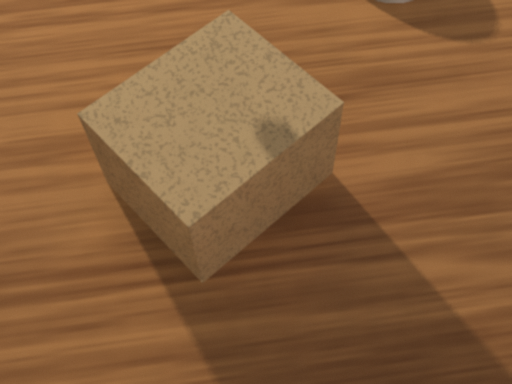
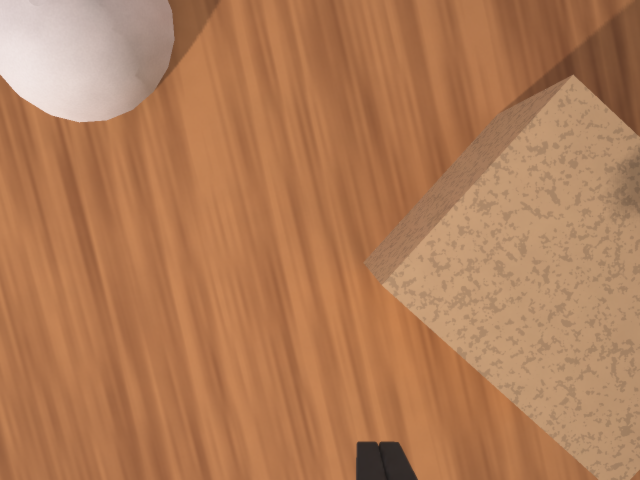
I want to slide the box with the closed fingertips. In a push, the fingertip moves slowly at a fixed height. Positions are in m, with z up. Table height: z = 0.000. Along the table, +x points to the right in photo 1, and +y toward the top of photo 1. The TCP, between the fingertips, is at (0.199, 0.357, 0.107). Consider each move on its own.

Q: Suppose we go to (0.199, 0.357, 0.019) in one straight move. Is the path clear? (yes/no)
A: yes

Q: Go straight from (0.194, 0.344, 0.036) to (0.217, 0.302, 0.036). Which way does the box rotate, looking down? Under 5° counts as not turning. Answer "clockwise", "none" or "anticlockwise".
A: none

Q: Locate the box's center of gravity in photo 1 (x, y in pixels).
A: (215, 145)

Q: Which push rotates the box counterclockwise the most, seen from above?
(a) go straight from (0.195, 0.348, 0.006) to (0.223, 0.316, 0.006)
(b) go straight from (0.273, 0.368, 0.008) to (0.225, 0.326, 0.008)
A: (b)

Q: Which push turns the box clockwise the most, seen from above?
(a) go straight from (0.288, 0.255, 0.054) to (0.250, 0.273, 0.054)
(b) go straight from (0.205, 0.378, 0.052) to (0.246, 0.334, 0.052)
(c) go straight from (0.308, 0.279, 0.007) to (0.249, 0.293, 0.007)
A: (b)

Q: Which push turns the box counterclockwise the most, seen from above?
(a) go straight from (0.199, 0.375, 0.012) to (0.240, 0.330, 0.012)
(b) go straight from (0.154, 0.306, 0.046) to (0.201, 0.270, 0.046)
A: (b)

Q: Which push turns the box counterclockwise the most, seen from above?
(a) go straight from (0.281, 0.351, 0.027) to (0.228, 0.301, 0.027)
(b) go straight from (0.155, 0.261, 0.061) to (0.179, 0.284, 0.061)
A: (a)
